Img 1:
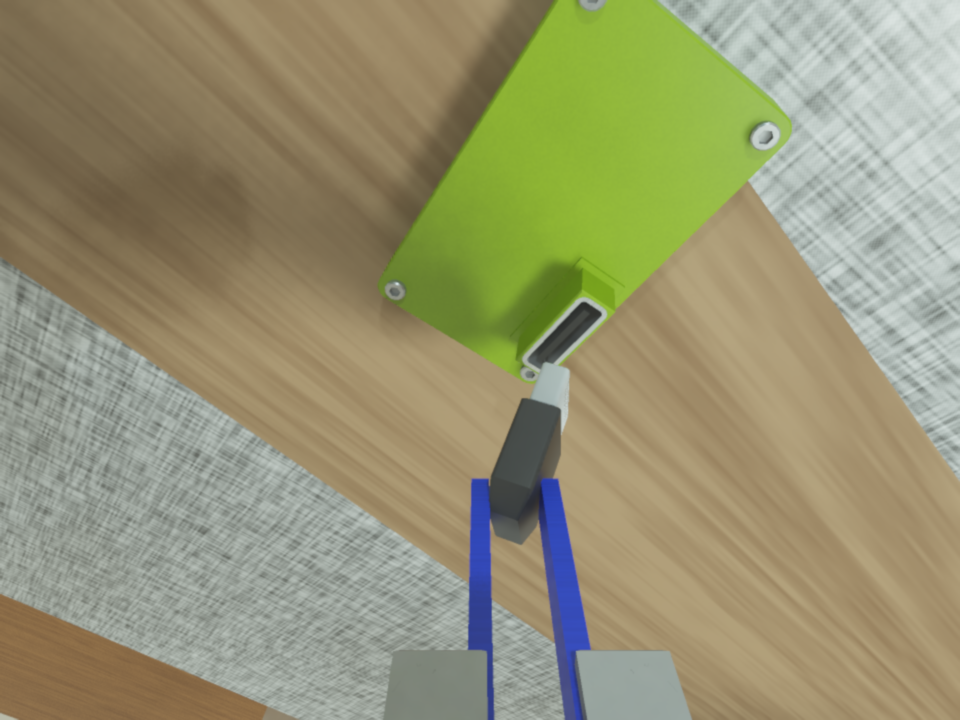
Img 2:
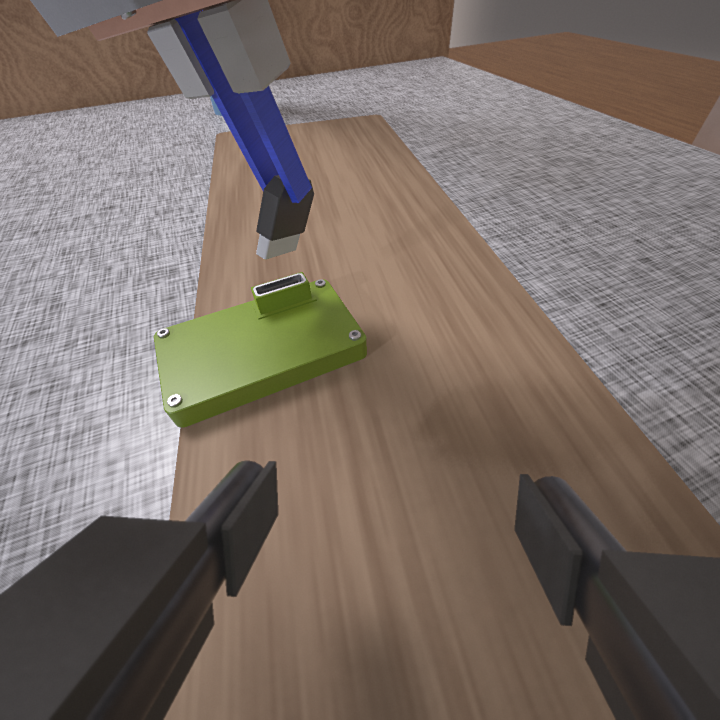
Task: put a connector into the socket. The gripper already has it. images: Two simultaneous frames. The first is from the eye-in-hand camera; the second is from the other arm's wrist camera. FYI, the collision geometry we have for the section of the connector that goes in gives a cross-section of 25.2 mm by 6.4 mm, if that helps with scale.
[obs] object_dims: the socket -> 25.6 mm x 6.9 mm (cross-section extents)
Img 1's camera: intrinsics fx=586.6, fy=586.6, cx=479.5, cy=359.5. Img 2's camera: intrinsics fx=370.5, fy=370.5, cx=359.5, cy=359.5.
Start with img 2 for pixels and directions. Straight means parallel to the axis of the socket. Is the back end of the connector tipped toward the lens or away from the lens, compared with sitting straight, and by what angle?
Away from the lens, 3°
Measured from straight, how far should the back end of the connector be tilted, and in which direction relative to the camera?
3°, toward the camera
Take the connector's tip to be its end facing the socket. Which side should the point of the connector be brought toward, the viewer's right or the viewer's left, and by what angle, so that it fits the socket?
The viewer's right, 24°
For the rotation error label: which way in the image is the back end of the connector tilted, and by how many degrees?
Right, 24°
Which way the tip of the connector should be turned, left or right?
It should be turned to the right.
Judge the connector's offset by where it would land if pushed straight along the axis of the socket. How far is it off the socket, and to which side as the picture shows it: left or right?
3 mm to the right
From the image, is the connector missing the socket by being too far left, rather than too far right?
No
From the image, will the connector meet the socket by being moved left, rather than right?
Yes
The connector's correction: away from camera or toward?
Toward the camera.
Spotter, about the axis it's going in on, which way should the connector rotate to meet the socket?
Clockwise
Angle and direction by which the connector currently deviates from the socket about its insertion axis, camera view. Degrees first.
34° counterclockwise
